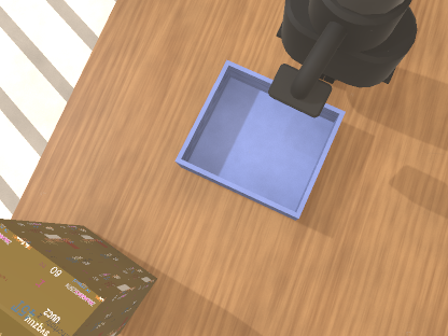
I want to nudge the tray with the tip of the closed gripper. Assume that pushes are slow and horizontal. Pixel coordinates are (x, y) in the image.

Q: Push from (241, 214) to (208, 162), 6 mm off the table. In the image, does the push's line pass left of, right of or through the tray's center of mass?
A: Left of it

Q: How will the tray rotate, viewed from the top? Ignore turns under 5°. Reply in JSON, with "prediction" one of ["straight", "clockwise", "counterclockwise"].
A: {"prediction": "clockwise"}
